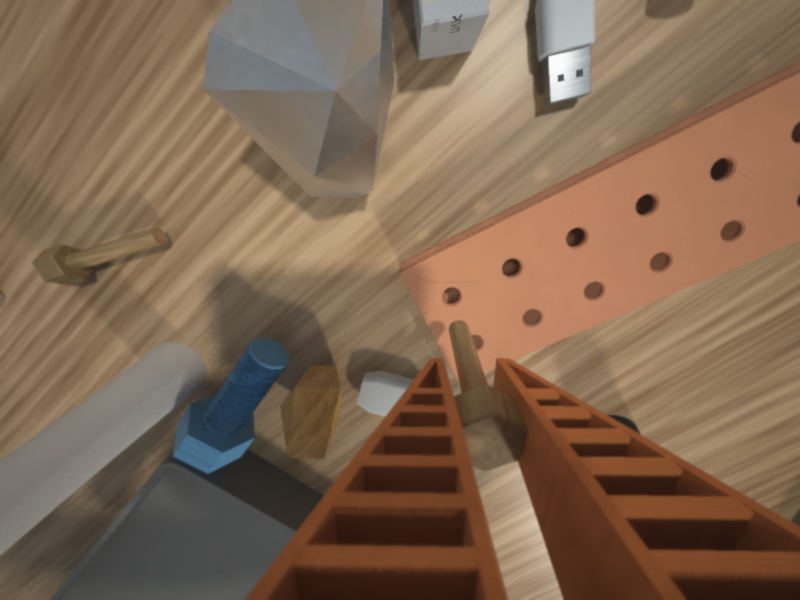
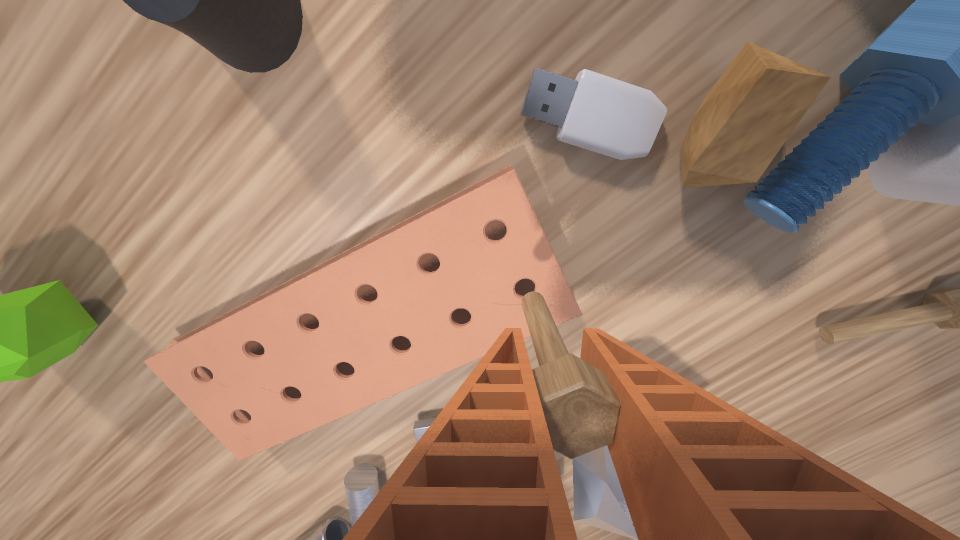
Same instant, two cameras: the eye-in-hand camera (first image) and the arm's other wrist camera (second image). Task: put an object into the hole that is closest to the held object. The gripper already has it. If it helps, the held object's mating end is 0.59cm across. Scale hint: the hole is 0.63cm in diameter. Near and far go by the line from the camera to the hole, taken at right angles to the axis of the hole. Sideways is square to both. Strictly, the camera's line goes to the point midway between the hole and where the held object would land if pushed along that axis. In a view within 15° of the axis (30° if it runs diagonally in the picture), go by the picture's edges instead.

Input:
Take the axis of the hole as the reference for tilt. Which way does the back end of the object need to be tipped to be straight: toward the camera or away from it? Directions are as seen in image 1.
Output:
The back end needs to be tipped toward the camera.
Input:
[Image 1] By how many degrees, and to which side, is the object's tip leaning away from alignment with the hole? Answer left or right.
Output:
1.8 degrees, right
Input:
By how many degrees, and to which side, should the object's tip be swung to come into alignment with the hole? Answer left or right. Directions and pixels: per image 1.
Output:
1.8 degrees, left
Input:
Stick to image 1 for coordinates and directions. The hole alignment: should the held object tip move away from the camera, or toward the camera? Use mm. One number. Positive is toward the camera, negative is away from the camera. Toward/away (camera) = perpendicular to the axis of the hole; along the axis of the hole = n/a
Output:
+4
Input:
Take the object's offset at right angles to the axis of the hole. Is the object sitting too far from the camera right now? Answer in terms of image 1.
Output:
Yes
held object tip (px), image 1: (458, 329)
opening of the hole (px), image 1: (451, 296)
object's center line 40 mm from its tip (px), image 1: (486, 431)
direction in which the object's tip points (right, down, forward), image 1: [0.03, -0.39, 0.92]
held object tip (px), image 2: (532, 302)
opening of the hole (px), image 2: (525, 289)
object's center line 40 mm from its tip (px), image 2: (572, 409)
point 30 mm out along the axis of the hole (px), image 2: (540, 343)
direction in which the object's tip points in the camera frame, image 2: [0.00, -0.31, 0.95]
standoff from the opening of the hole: 17 mm
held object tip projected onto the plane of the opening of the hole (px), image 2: (525, 276)
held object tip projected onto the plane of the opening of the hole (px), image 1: (451, 308)
